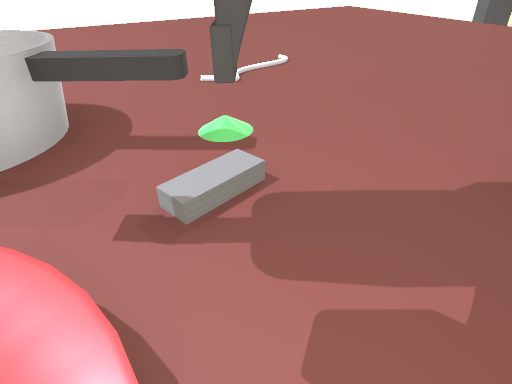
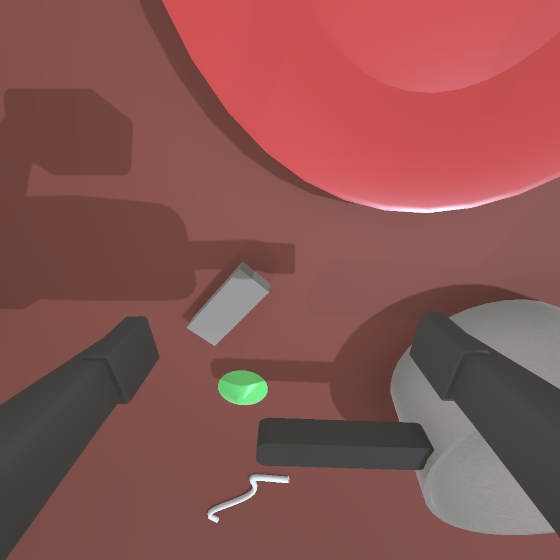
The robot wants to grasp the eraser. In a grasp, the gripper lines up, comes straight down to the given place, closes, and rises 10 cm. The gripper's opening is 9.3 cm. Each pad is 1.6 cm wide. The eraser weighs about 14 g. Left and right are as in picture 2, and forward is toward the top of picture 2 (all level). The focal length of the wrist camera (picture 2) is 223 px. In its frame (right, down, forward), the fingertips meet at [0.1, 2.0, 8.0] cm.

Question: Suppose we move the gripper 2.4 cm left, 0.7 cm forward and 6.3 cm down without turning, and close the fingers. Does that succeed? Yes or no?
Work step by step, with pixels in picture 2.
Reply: Open fingertips: [165, 259] and [319, 256]
Their height above the table: 0.7 cm
Way in: clear.
The fingers overlap it by 0.5 cm from their tips.
They meet a corner or a slope.
That's too steep for friction to hold.
Answer: No

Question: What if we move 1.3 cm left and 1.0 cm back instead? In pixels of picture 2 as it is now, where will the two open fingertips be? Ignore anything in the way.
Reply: [126, 359] and [372, 356]

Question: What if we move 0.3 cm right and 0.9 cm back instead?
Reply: [169, 356] and [417, 354]

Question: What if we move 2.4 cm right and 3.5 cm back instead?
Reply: [231, 403] and [450, 401]

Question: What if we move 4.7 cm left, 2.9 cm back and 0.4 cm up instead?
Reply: [48, 402] and [280, 400]

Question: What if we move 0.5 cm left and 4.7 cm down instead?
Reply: [189, 281] and [359, 279]

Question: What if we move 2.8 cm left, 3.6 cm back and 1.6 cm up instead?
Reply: [78, 443] and [333, 441]

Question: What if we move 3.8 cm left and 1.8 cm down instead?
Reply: [87, 310] and [301, 307]
